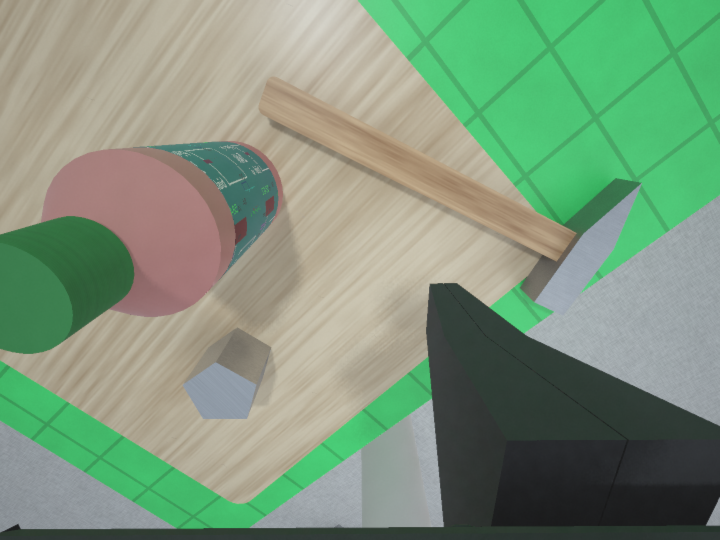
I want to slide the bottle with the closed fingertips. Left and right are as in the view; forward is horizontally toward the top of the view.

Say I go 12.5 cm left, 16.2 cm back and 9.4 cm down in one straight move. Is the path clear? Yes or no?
Yes
